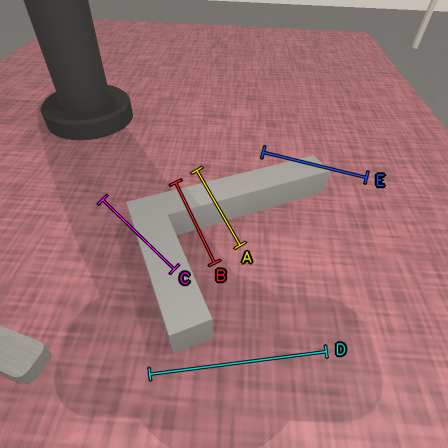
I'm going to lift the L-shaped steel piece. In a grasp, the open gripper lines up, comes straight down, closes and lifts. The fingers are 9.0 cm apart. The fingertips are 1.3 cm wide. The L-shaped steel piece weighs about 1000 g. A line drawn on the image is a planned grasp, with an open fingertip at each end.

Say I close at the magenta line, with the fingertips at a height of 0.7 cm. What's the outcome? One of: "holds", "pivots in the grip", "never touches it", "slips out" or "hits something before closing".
hits something before closing
